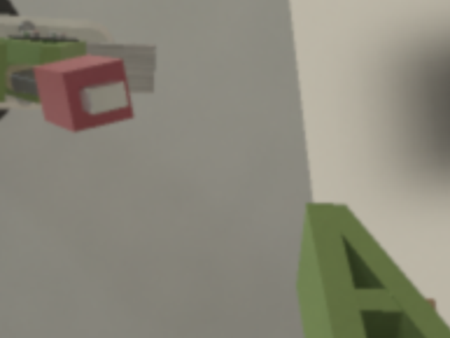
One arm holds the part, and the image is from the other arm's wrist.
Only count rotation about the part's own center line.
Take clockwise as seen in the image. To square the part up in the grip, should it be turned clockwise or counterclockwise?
clockwise
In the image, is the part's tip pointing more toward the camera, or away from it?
toward
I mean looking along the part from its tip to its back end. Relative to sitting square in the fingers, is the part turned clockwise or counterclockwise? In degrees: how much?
counterclockwise, 15 deg
